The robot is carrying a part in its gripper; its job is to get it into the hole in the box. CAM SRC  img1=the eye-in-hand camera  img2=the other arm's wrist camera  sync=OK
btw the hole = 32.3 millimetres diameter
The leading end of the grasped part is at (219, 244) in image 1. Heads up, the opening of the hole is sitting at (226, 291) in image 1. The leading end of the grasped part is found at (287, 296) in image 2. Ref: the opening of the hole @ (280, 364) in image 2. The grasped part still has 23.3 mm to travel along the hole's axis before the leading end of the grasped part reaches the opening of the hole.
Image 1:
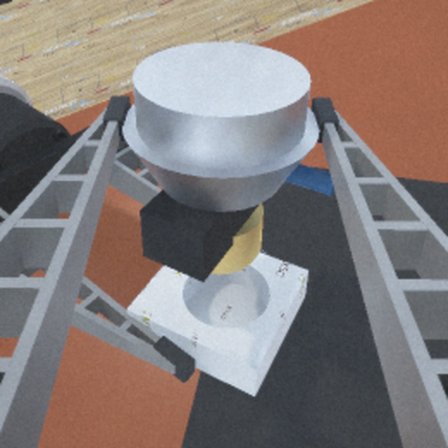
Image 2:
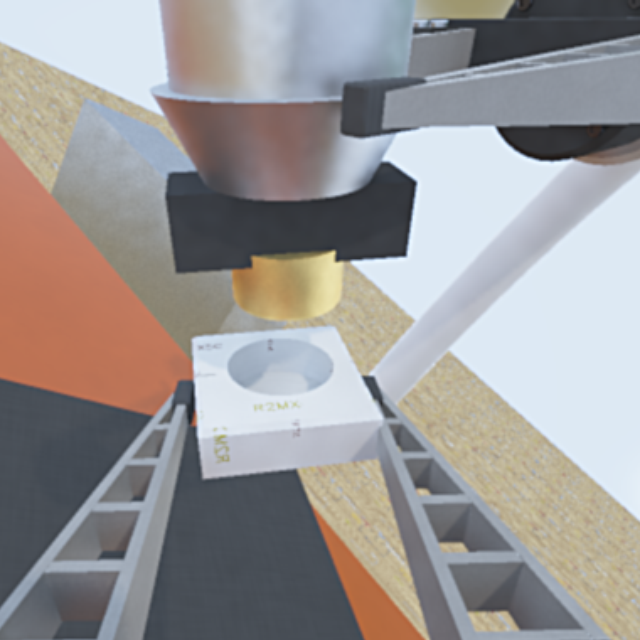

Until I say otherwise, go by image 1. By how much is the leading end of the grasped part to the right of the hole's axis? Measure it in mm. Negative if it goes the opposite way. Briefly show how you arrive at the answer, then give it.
Tip at (219, 244), hole at (226, 291)
Gap along the axis ≈ 23.3 mm
Pushed straight in, it lands at (218, 291)
Its miss has a component of 8.0 px to the left
Scale that way ≈ 2.7 px/mm
Offset = 8.0 / 2.7 = 3.0 mm
Final answer: -3.0

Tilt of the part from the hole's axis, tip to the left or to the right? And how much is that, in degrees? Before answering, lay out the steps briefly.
Tip at (219, 244)
50 mm back along its center line: (221, 118)
If it were straight, that would be at (220, 120)
The difference has a component of 0.6 px to the right
At about 3.38 px/mm, that's 0.6 / 3.38 = 0.2 mm
Its rear end leans asin(0.2 / 50) = 0° that way
Final answer: 0°

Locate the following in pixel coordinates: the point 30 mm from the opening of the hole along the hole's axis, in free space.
(227, 230)

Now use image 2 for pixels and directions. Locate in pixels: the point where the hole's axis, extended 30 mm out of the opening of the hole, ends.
(280, 269)

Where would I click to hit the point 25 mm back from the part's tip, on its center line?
(286, 201)

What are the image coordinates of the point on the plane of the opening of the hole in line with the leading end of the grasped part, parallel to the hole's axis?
(286, 369)

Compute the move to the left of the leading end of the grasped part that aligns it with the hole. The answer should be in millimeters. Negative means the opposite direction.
+1.8

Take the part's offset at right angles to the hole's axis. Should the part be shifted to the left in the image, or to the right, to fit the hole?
It should be shifted to the left.
